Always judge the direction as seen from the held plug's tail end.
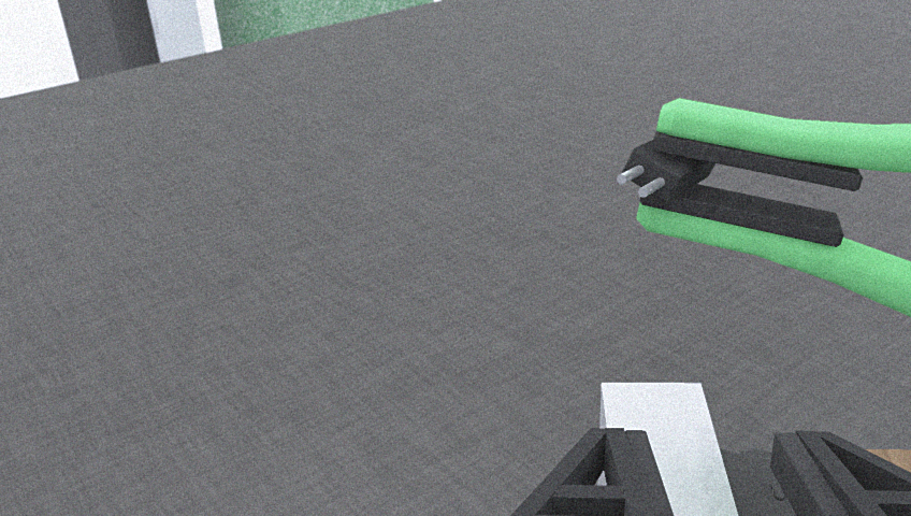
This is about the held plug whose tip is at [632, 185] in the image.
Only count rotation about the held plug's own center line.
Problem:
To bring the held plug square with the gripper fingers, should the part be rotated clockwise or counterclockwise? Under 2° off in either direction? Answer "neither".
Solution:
Clockwise
